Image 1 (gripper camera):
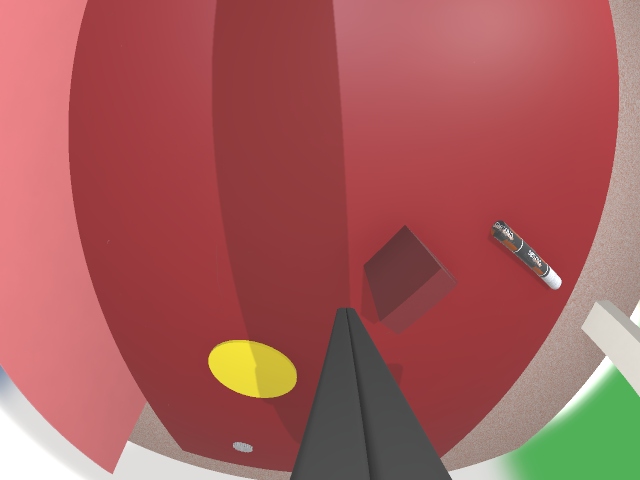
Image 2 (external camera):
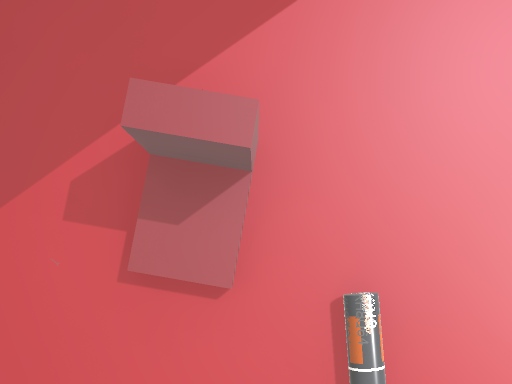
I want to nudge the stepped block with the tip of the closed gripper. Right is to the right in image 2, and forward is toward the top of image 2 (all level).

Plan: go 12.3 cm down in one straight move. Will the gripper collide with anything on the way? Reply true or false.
true
